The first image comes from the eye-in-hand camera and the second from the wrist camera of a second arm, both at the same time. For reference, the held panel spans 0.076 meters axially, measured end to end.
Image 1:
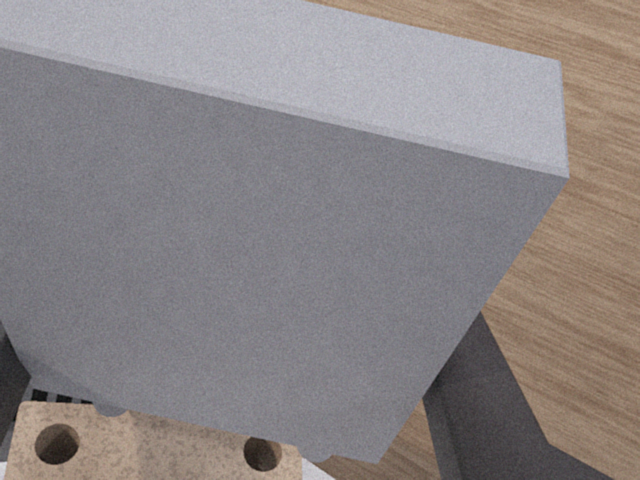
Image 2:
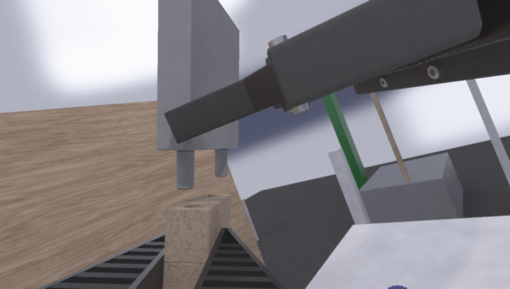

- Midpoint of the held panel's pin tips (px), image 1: (214, 422)
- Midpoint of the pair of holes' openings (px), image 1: (163, 448)
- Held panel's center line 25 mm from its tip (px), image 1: (219, 352)
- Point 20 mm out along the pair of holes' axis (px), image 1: (175, 399)
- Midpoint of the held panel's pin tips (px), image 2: (205, 181)
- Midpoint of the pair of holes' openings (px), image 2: (206, 200)
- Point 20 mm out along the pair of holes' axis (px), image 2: (207, 149)
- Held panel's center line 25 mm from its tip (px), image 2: (206, 123)
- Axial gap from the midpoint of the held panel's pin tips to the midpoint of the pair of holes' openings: 6.9 mm
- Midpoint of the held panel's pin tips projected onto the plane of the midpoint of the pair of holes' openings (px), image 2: (205, 197)
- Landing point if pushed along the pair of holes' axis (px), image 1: (208, 437)
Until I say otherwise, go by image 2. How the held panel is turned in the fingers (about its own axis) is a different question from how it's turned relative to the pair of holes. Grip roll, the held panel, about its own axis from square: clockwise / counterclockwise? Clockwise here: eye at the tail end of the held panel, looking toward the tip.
Clockwise
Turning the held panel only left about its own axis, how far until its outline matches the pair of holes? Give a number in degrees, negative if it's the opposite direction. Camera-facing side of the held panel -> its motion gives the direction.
-12
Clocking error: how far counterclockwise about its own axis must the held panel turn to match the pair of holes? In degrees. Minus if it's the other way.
12
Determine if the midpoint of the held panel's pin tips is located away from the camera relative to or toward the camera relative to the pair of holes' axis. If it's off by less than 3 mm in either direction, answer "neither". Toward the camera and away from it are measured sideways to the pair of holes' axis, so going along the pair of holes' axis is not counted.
Away
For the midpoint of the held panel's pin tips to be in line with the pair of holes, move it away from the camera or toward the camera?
Toward
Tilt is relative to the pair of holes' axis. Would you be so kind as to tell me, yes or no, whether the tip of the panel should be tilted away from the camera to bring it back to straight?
No
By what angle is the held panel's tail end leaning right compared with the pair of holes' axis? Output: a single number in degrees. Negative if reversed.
-1
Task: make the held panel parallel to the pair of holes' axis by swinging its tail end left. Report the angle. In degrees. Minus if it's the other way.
-1
